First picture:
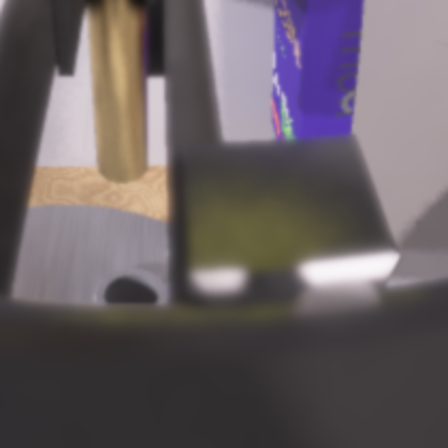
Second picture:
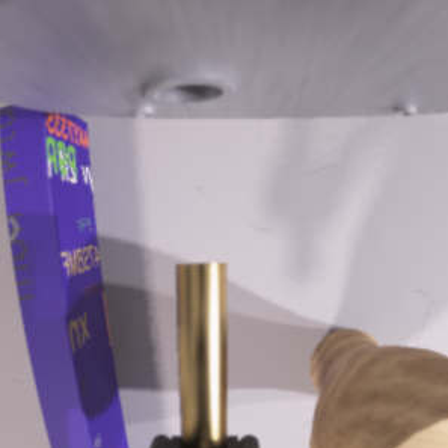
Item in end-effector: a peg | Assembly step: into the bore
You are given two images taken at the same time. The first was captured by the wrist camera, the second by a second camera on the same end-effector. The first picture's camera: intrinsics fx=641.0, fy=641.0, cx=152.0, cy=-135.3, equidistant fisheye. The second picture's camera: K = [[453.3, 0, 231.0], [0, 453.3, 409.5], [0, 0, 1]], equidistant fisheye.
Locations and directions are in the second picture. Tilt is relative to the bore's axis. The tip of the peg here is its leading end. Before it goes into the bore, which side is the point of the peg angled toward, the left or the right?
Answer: It's angled toward the right.
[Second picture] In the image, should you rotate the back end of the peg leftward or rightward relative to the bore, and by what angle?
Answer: Rightward, 3°
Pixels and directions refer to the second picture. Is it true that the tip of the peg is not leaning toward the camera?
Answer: Yes
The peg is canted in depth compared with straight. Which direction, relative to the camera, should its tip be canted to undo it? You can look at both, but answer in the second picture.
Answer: Toward the camera
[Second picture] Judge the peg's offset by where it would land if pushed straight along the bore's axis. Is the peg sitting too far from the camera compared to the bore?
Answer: Yes
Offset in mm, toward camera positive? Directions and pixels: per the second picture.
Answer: -10 mm
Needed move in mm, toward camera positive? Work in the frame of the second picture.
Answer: 10 mm
